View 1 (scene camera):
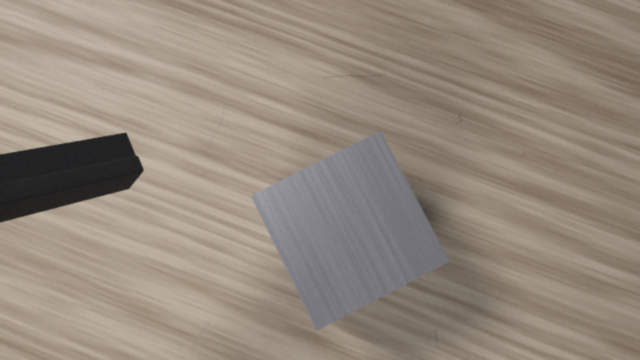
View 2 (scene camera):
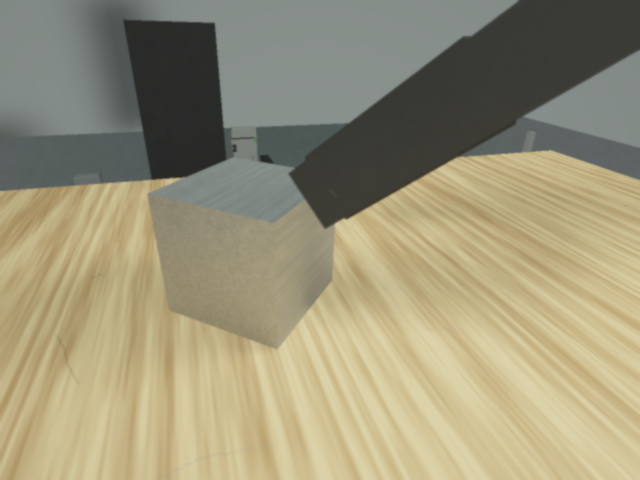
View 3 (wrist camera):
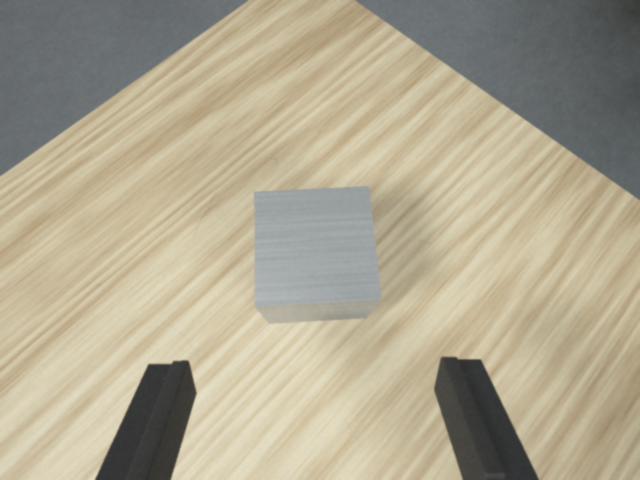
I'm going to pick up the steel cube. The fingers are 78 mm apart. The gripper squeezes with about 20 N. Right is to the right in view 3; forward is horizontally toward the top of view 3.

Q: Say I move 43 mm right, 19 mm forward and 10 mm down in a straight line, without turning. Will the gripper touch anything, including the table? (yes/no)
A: no
